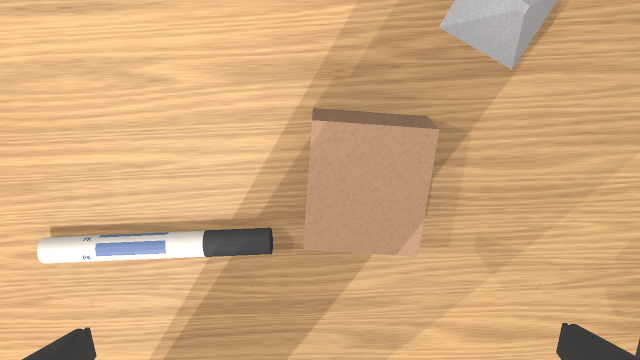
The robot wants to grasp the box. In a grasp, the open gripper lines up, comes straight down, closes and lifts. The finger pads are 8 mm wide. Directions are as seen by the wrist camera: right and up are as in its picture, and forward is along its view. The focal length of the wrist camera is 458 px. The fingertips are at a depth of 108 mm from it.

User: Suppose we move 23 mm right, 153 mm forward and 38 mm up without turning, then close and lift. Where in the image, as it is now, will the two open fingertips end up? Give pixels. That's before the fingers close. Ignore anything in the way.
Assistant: (267, 180) and (459, 177)

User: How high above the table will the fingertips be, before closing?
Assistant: 13 mm

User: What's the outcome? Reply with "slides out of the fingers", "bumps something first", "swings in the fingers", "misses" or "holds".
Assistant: holds

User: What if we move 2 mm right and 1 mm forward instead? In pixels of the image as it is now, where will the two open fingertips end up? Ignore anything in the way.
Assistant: (103, 340) and (565, 336)

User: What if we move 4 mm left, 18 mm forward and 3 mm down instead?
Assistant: (109, 330) and (508, 326)
